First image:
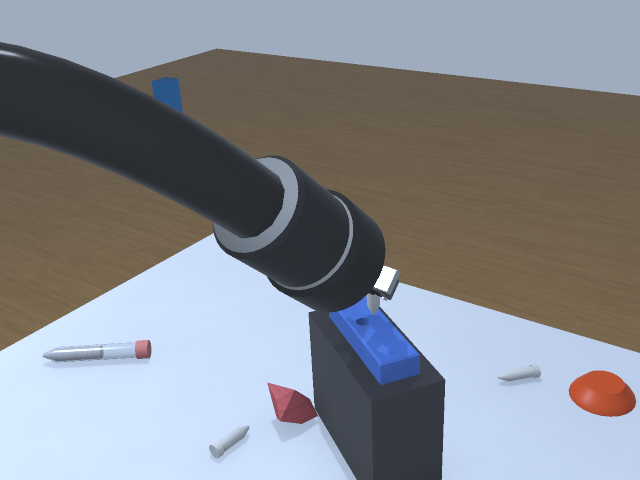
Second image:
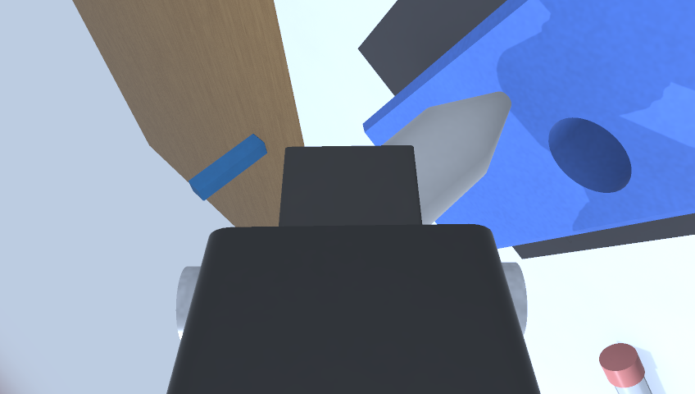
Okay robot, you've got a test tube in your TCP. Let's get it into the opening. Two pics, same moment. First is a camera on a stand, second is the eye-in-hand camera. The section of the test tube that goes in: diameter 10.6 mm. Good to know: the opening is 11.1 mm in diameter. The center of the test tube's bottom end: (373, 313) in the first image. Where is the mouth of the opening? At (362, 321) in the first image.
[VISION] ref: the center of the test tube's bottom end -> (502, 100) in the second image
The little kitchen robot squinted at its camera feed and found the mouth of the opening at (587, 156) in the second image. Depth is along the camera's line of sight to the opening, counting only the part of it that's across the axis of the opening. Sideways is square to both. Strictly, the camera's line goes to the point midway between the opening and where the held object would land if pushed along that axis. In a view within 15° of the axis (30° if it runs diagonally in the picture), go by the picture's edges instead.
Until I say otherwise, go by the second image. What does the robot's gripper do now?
Move the test tube 12.0 mm down in the image and 1.7 mm toward the camera. Then guide it straight in.
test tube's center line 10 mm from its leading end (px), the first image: (373, 303)
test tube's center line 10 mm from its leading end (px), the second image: (450, 146)
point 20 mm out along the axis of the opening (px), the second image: (482, 261)
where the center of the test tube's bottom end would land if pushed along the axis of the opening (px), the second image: (511, 93)
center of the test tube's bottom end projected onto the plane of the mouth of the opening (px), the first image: (373, 315)
